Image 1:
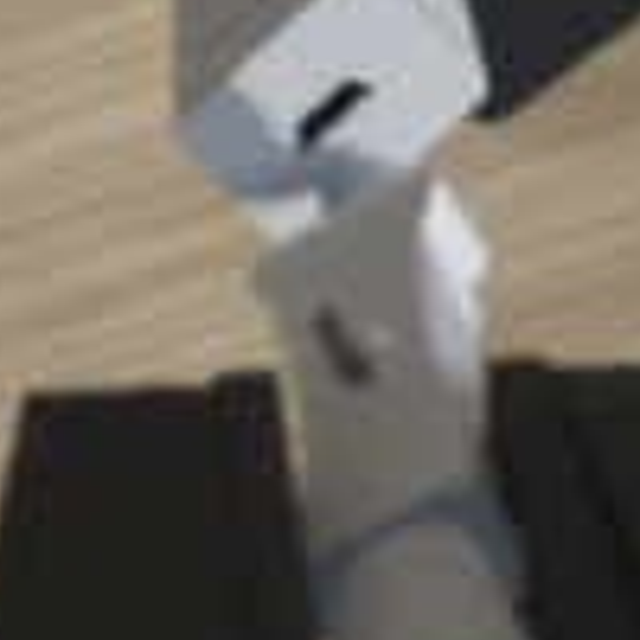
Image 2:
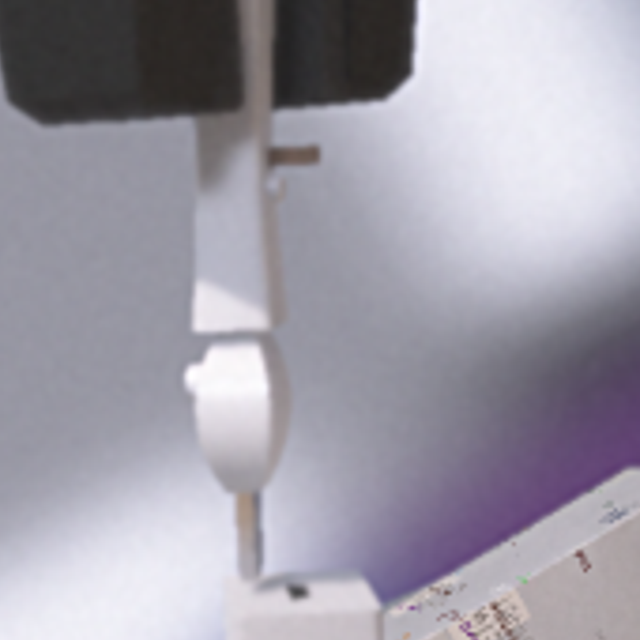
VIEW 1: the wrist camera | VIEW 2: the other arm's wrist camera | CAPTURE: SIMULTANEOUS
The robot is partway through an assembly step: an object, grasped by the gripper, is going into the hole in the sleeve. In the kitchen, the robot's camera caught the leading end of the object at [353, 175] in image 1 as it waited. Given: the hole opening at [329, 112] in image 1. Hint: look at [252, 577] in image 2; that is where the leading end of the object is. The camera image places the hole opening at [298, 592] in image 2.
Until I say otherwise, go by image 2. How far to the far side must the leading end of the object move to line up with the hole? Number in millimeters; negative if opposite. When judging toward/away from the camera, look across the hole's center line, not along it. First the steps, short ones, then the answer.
Image 2: leading end at [252, 577], hole at [298, 592]
Image 1: leading end at [353, 175], hole at [329, 112]
Let g be the gap along the axis, d the offset away from image 2's camera, and s the offset to the right in image 2
s ≈ -2.6 mm
In image 2 it looks 0.9 mm out along the axis: 0.98 g + 0.21 d = 0.9
In image 1 it looks 0.6 mm across the axis (right is positive): -0.84 d - 0.54 s = 0.6
Solving: g = 0.7 mm, d = 1.0 mm
=> -1.0

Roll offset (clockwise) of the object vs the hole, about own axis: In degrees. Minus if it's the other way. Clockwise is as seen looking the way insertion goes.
13
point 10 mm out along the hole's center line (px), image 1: [341, 197]
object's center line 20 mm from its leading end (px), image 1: [381, 369]
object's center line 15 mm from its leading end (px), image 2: [242, 321]
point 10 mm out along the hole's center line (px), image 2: [292, 421]
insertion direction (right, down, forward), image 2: [0.05, 0.99, 0.15]
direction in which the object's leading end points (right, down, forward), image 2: [0.05, 0.99, 0.15]
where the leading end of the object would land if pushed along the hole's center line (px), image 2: [252, 590]
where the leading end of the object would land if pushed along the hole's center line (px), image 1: [352, 169]
